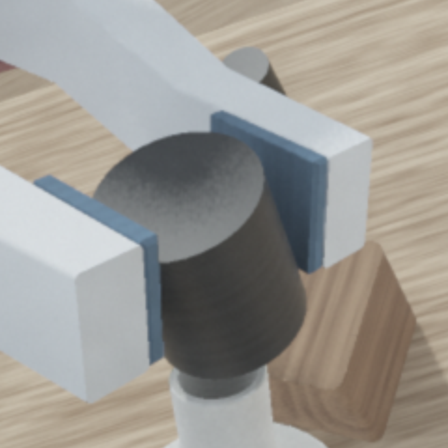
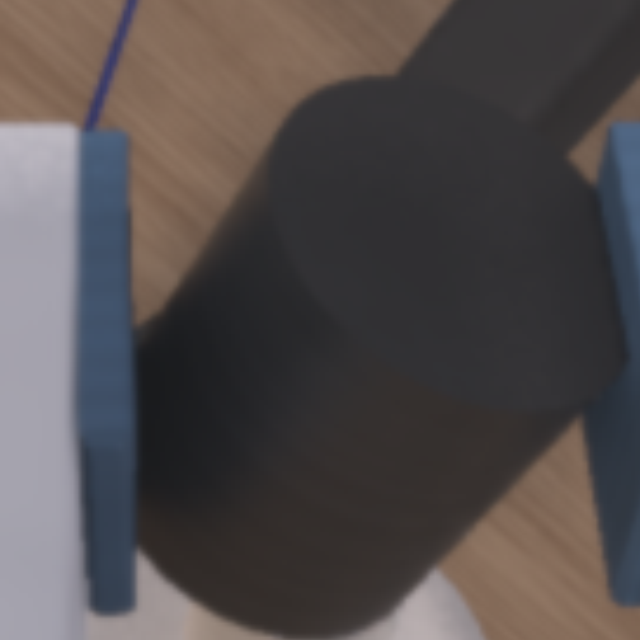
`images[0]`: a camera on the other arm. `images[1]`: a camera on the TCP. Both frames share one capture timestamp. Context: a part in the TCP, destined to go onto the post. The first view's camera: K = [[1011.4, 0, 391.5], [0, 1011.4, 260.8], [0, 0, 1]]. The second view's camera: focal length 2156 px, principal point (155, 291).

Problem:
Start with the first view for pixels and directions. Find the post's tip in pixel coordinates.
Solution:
(218, 373)

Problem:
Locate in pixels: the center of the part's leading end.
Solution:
(231, 315)

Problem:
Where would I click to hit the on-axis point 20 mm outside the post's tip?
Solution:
(195, 216)

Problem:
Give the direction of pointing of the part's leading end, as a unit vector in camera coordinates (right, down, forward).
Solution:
[0.15, 0.63, 0.76]

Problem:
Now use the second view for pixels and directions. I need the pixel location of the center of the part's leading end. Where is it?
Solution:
(265, 480)

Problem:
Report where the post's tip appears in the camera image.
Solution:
(309, 544)

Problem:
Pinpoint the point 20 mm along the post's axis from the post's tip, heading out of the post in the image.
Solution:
(369, 324)

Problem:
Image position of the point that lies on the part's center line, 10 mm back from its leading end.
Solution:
(359, 362)

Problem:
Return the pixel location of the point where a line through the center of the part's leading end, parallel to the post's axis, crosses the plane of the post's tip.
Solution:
(251, 542)

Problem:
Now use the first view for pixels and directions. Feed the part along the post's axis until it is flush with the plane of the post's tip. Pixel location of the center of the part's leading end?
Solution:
(237, 360)

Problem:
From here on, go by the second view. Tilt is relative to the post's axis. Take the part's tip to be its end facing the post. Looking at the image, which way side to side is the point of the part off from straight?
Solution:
Left

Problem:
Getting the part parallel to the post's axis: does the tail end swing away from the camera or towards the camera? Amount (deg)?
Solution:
9.0° towards
